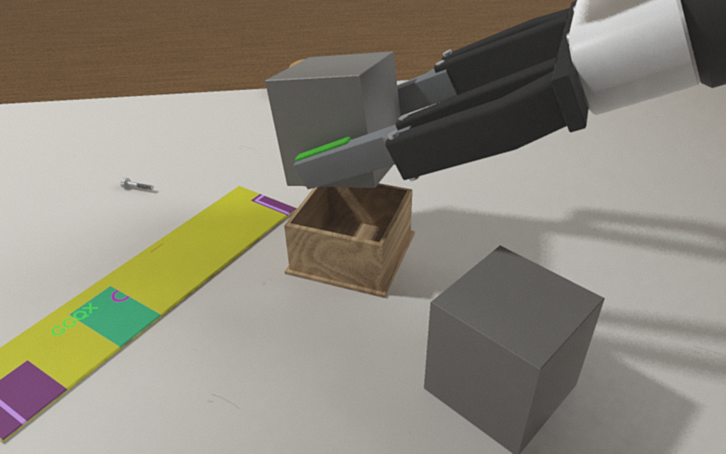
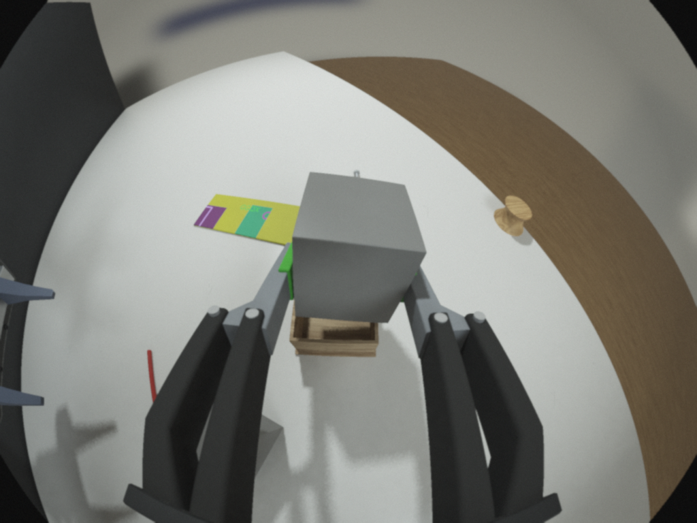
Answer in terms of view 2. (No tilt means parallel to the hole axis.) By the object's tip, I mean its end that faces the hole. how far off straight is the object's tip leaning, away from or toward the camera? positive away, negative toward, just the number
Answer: -9.6°
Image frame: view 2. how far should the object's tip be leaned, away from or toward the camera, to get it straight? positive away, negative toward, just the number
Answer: +9.6°
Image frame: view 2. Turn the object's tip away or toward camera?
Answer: away
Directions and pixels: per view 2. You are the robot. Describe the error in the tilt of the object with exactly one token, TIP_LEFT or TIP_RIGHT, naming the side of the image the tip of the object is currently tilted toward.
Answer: TIP_LEFT
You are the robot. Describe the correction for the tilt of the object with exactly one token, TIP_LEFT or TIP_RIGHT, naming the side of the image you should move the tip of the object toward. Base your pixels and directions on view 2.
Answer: TIP_RIGHT
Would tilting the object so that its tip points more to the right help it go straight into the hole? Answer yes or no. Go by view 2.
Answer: yes
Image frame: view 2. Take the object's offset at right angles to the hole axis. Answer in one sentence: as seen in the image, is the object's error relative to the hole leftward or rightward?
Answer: Its error is rightward.
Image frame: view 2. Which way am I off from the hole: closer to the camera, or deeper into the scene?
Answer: Deeper into the scene.
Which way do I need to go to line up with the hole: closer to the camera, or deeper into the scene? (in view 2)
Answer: Closer to the camera.
